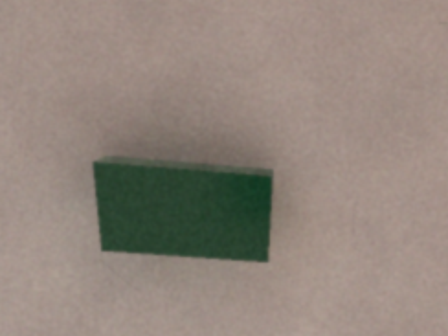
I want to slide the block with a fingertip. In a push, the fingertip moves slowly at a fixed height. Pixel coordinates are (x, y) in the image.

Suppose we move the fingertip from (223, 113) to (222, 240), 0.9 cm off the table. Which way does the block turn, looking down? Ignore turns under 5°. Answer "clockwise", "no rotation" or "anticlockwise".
clockwise

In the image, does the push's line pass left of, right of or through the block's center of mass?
Right of it

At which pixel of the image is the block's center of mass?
(187, 209)

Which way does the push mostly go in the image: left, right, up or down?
down
